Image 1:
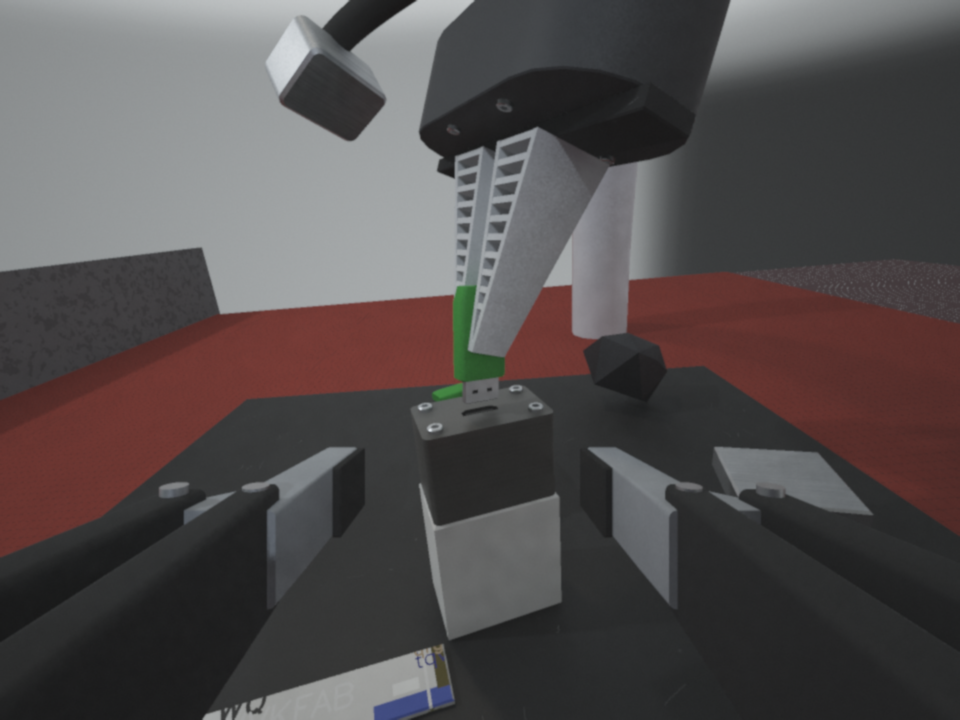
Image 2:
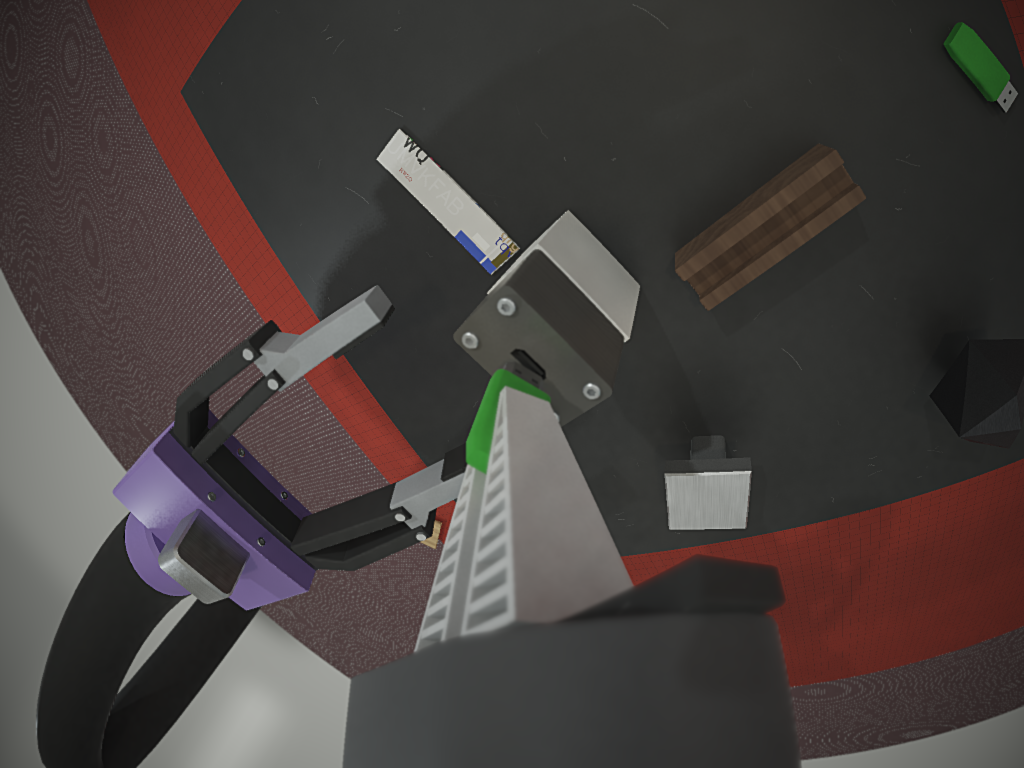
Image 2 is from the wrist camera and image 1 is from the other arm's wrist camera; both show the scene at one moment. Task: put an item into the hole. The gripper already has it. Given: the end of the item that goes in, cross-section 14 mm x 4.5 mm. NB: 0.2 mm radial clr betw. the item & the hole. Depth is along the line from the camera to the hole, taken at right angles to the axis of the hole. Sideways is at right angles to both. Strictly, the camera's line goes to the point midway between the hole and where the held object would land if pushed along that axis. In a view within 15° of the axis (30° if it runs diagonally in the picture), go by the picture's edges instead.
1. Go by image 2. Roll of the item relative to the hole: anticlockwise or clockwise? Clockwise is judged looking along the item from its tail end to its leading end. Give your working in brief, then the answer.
Across its leading end, its midline runs from (506, 362) to (543, 384)
Matched to the hole, that would run from (509, 359) to (540, 386)
So it's rolled about 11° anticlockwise
Answer: anticlockwise
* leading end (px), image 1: (479, 399)
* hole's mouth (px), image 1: (479, 410)
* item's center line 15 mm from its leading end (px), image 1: (479, 361)
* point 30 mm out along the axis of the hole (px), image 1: (473, 335)
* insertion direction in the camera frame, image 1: [0.08, 0.94, 0.32]
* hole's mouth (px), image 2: (530, 364)
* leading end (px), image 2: (525, 373)
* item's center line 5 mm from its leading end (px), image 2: (522, 382)
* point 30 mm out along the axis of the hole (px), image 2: (500, 420)
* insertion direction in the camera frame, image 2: [0.31, -0.56, 0.77]
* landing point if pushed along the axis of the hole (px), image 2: (529, 365)
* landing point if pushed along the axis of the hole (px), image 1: (480, 410)
